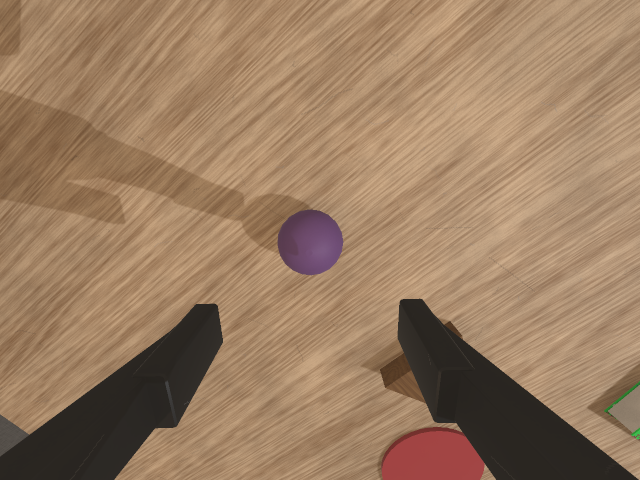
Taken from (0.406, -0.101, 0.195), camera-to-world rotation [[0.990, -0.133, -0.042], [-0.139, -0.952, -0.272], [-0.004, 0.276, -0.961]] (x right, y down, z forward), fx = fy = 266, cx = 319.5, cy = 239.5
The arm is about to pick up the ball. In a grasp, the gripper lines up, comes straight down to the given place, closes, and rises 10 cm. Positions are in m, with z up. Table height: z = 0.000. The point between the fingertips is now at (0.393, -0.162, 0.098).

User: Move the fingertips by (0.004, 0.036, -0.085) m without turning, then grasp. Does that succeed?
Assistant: No

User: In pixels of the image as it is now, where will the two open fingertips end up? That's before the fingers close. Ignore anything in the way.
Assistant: (259, 205) and (366, 202)

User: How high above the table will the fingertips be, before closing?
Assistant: 0.013 m

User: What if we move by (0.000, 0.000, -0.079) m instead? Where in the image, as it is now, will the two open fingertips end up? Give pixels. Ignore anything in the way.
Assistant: (261, 258) and (366, 255)

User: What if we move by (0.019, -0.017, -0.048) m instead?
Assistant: (287, 297) and (409, 294)

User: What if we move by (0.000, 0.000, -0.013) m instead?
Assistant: (231, 307) and (390, 303)

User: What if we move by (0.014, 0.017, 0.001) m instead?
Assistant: (243, 282) and (431, 278)

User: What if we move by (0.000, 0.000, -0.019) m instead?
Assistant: (235, 300) and (386, 296)

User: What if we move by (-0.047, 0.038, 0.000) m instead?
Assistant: (78, 252) and (268, 247)
